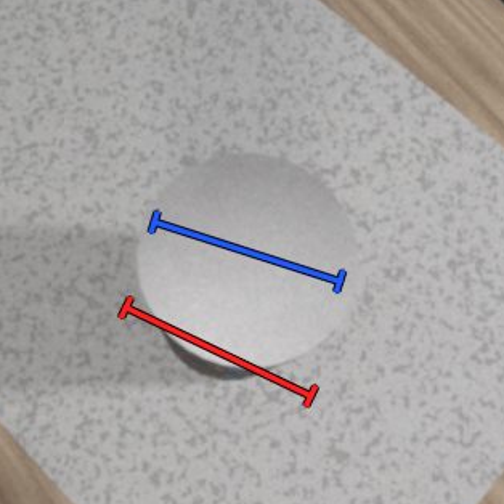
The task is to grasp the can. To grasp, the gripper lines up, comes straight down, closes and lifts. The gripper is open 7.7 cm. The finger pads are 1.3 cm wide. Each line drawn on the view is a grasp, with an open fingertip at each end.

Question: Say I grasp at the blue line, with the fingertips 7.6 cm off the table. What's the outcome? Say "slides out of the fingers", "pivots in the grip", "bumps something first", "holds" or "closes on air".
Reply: holds
